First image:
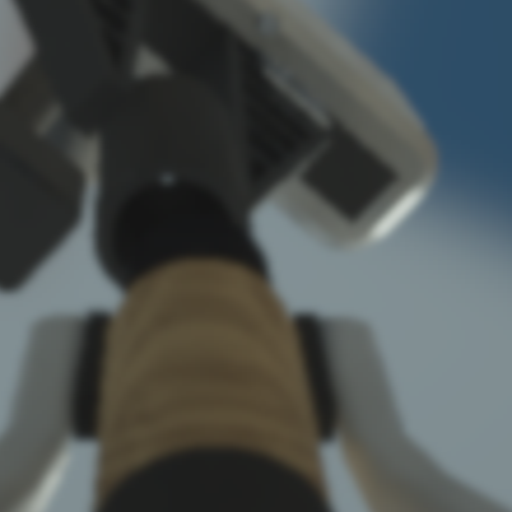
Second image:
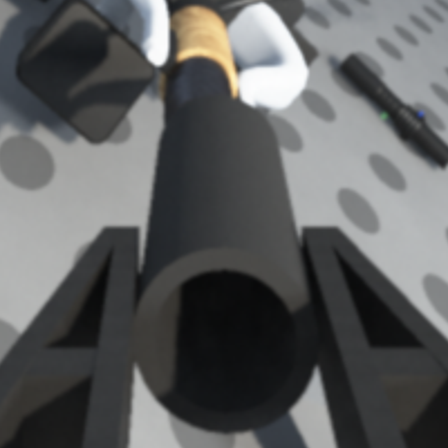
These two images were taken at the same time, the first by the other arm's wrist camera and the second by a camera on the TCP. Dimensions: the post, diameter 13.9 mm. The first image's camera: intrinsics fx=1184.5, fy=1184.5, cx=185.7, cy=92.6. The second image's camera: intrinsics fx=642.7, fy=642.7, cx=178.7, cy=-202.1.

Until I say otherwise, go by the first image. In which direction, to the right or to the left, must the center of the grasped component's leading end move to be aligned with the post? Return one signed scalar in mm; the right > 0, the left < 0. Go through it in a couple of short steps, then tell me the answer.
Leading end at [173, 237], post at [197, 265]
Gap along the axis ≈ 19.2 mm
Pushed straight on, it lands at [174, 317]
Its miss has a component of 24.6 px to the left
Scale that way ≈ 10.24 px/mm
Offset = 24.6 / 10.24 = 2.4 mm
Final answer: 2.4

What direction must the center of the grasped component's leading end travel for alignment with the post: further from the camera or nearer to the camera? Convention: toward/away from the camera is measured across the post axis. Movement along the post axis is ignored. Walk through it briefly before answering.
The first image: leading end at [173, 237], post at [197, 265]
The second image: leading end at [218, 154], post at [200, 126]
Let g be the gap along the axis, d the offset away from the first image's camera, and s the offset to the right in the first image
s ≈ -2.4 mm
In the first image it looks 3.3 mm out along the axis: 0.43 g - 0.9 d - 0.02 s = 3.3
In the second image it looks 2.4 mm across the axis (right is positive): 0.74 d + 0.68 s = 2.4
Solving: g = 19.0 mm, d = 5.4 mm
Final answer: nearer
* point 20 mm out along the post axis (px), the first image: [192, 188]
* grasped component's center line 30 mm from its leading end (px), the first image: [165, 142]
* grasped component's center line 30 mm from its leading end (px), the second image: [224, 314]
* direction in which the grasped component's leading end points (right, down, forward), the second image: [0.04, 0.00, 1.00]
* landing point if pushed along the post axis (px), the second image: [212, 95]

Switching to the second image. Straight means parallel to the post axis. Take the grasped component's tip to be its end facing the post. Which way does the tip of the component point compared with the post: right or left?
Right

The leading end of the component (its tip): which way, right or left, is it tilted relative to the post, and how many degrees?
Right, 2°

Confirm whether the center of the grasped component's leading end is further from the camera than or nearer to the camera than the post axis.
nearer
